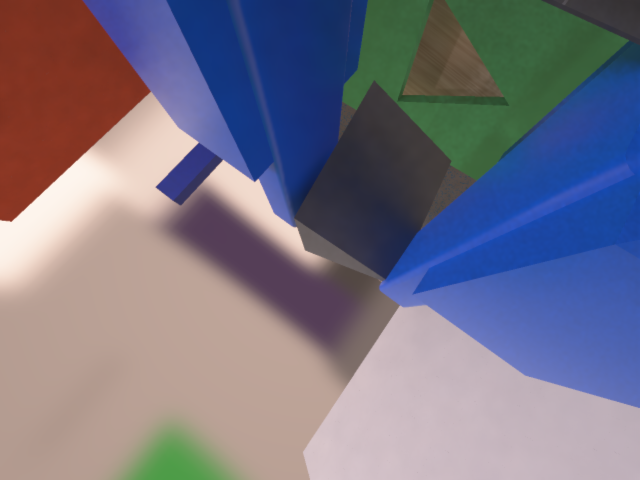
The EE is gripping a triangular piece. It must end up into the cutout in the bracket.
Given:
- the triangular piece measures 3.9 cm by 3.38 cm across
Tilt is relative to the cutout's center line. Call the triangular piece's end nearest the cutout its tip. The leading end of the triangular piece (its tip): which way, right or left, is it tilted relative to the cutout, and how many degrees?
Left, 9°
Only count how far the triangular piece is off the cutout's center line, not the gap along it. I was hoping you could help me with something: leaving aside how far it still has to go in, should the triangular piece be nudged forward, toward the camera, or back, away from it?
forward
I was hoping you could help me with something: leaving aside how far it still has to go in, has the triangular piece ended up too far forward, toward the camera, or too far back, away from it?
back
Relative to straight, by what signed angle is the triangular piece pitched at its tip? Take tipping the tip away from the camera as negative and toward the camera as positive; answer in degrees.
-2°
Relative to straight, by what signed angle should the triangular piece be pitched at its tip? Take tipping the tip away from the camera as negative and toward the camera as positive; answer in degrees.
+2°
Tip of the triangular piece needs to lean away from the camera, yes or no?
No
